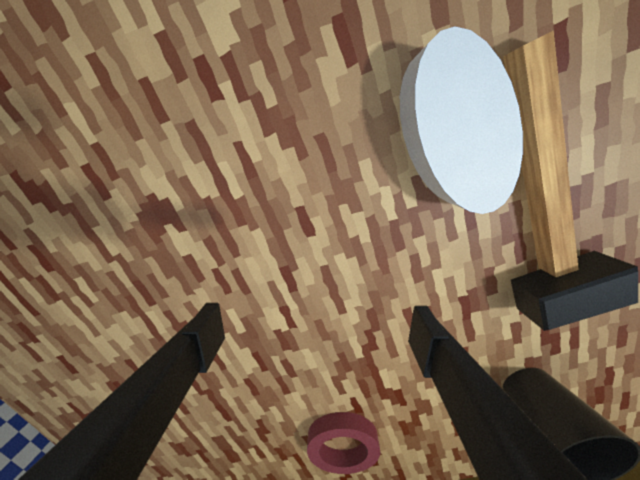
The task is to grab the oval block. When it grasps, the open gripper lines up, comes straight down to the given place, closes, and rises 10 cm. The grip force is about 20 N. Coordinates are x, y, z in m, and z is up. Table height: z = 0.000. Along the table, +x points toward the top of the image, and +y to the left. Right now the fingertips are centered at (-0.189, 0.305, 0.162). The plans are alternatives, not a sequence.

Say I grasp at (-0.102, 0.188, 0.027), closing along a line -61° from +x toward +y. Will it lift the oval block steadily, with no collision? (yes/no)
yes

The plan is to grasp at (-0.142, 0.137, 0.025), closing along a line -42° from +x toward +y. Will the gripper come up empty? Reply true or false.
true

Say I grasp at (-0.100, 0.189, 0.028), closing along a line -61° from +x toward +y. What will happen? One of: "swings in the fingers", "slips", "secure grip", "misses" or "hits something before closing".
secure grip

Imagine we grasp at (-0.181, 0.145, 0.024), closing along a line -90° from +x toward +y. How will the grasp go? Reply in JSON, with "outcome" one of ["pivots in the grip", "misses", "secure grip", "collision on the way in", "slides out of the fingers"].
{"outcome": "misses"}

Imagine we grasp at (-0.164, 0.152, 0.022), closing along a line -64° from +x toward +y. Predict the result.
It slips out of the fingers as they lift.

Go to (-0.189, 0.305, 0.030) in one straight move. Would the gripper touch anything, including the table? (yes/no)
no

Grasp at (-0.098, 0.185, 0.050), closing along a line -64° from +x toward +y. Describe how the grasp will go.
The fingers miss it, and close on air.

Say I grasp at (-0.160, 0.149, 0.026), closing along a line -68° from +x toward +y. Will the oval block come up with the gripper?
No.

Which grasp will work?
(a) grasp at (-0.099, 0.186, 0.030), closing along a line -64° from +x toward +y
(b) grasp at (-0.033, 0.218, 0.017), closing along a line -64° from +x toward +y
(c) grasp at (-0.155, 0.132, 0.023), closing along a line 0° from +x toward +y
(a)

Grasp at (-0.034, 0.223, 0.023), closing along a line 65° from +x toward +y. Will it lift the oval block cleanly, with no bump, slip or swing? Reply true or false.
false
